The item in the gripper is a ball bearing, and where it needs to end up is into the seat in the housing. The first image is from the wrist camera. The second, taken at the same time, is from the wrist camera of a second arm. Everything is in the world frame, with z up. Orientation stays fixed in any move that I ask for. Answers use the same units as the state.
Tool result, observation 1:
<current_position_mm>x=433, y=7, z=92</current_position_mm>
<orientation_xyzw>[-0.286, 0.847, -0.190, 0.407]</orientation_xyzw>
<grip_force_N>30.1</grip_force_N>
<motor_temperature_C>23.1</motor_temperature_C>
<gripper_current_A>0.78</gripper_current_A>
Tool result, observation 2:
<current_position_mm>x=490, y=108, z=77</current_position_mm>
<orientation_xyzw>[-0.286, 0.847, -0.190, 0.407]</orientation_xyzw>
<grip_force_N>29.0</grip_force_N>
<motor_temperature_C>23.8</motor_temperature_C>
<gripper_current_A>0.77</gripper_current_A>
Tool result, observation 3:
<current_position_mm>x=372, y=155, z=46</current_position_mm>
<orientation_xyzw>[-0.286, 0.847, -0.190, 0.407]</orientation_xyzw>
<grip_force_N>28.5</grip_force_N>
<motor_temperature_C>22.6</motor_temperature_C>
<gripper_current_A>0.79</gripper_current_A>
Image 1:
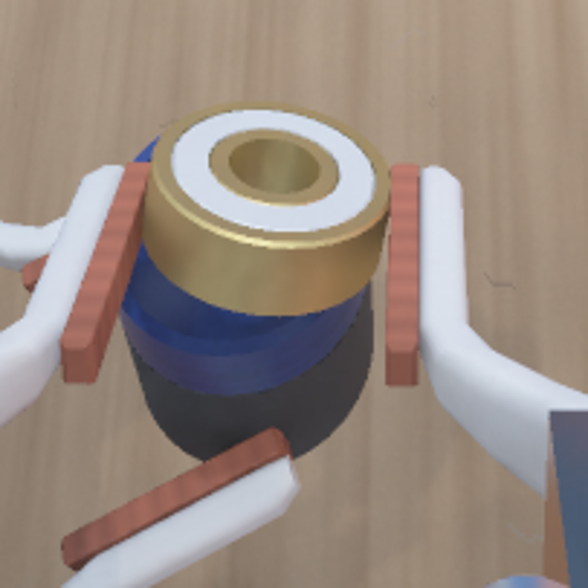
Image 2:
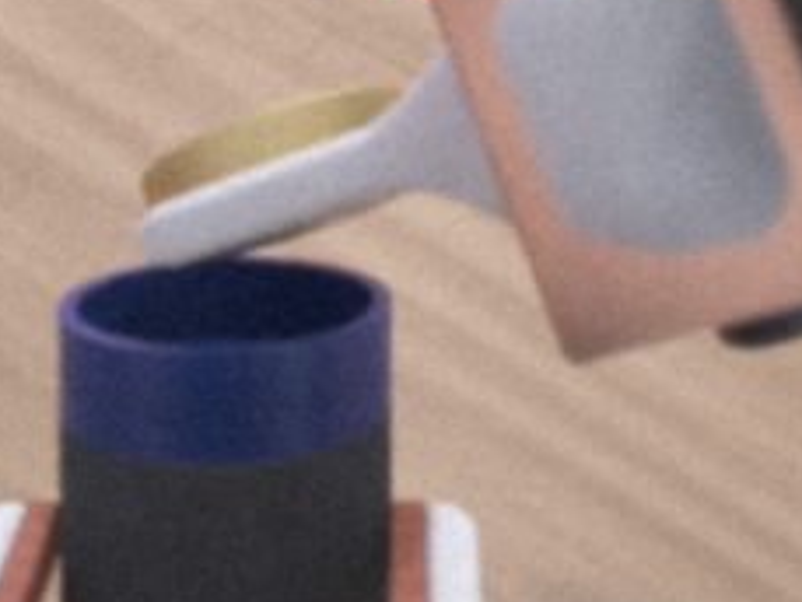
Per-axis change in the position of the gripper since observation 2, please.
x=-118, y=47, z=-31
